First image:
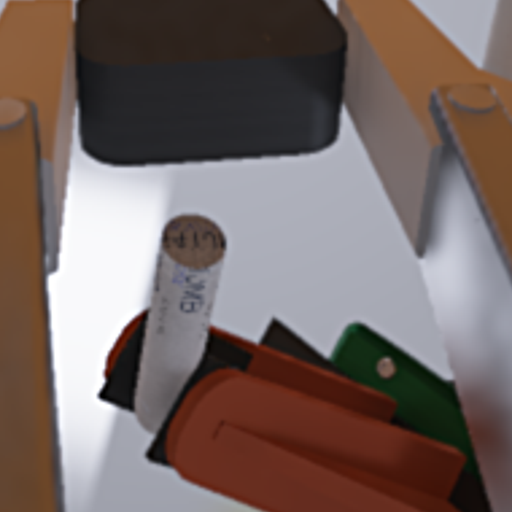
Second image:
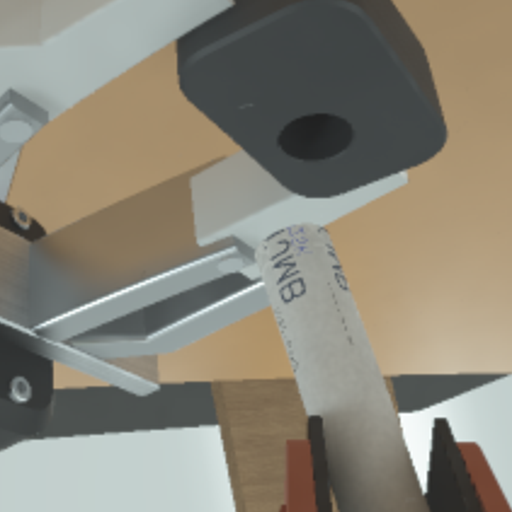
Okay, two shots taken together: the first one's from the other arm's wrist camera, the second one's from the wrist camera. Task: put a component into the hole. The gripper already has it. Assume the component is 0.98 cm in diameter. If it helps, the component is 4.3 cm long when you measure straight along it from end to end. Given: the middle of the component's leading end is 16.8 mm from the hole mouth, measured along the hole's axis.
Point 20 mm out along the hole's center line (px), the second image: (335, 261)
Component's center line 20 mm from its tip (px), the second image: (341, 384)
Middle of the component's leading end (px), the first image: (193, 240)
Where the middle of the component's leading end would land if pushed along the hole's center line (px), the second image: (279, 146)
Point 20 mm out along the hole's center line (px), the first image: (177, 235)

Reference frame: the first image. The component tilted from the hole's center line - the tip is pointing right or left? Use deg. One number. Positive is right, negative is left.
7

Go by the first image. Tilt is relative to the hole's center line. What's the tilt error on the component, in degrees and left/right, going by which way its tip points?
7° right
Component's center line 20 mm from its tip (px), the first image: (177, 325)
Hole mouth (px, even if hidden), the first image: (178, 125)
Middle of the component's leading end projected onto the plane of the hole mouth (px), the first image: (195, 144)
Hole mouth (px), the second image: (316, 139)

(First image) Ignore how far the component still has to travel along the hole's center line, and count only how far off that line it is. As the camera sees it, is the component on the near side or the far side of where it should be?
the near side

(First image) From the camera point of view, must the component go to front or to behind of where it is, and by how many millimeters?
To behind, 4.6 mm

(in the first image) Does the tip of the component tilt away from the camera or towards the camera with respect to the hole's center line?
Towards

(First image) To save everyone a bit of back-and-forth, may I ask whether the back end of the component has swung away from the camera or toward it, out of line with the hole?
Away
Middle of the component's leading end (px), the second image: (292, 246)

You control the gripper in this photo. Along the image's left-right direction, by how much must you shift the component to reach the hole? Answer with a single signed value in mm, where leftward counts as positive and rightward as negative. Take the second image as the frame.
-5.2 mm
